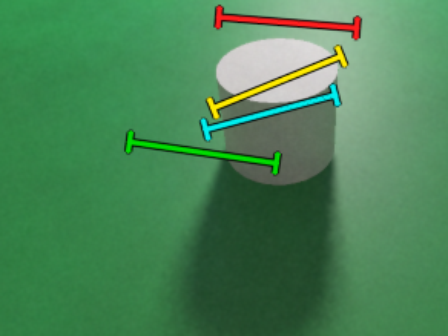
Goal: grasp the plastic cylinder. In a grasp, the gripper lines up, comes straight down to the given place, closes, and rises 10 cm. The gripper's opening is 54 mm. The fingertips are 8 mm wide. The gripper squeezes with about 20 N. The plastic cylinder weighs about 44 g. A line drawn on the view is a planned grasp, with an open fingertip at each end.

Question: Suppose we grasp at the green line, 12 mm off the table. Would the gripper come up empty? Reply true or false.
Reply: true
